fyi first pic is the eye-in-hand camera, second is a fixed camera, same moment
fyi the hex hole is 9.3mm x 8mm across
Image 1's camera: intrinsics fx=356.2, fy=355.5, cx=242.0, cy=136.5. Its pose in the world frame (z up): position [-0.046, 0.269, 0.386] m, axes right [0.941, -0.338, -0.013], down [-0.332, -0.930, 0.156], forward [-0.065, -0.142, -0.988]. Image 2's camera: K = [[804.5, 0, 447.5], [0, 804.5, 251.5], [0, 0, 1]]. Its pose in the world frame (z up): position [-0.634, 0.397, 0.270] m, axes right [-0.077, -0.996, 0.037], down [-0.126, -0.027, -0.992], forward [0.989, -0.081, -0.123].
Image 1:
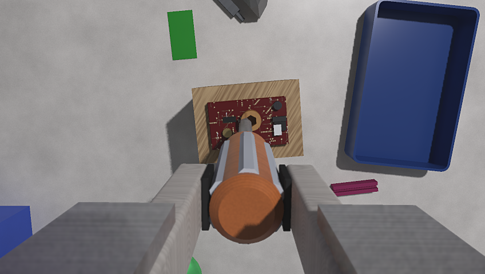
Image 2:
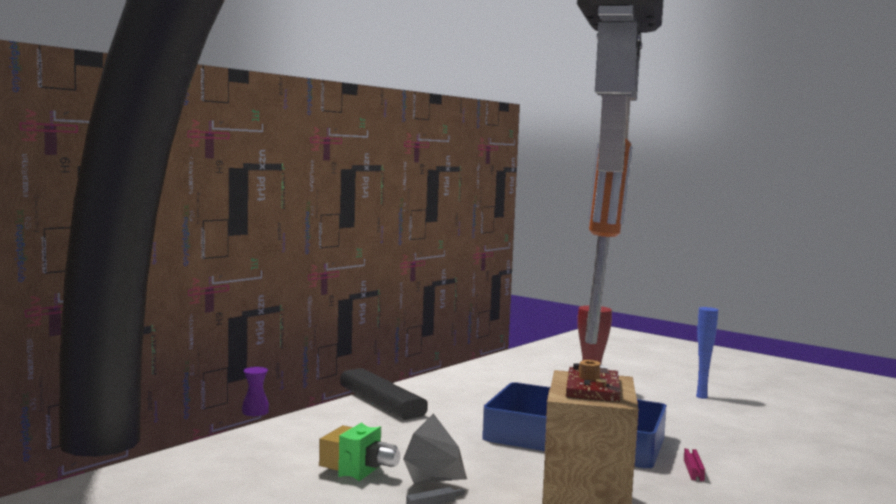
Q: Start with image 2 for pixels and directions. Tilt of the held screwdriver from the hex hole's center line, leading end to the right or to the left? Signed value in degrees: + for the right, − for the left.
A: -3
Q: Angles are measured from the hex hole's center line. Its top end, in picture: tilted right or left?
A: right
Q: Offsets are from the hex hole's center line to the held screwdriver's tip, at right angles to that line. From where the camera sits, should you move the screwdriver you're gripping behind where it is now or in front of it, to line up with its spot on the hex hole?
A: Behind
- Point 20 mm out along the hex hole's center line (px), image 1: [251, 124]
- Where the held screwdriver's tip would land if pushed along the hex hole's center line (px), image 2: [589, 364]
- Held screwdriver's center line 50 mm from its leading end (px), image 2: [598, 277]
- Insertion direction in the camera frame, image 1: [0.01, -0.16, 0.99]
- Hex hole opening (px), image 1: [251, 121]
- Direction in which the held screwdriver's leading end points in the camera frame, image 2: [-0.10, 0.99, 0.13]
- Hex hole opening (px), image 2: [590, 362]
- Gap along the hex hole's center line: 0.0162 m
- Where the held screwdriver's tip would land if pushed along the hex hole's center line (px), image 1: [245, 121]
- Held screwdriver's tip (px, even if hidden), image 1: [245, 123]
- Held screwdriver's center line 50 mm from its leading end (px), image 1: [245, 138]
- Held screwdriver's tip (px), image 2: [590, 342]
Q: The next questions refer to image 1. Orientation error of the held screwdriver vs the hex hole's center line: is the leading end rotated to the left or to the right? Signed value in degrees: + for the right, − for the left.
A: 0
